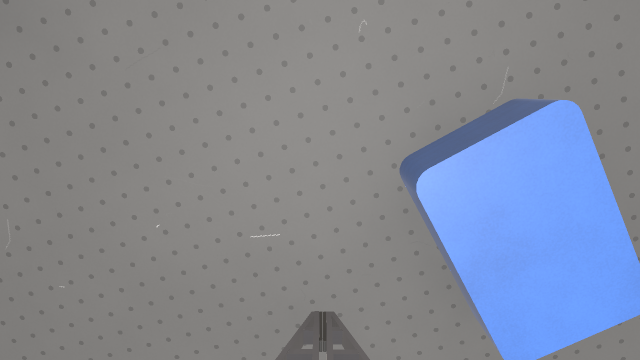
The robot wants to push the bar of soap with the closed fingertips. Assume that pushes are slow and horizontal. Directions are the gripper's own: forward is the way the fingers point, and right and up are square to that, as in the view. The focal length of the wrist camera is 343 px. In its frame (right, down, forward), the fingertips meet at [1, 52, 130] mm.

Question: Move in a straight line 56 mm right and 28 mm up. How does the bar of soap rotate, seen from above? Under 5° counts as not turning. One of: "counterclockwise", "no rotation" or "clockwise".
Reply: no rotation

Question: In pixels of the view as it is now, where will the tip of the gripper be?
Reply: [481, 248]

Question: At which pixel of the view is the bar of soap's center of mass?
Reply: [517, 231]

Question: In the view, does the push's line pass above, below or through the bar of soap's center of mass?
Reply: Through it
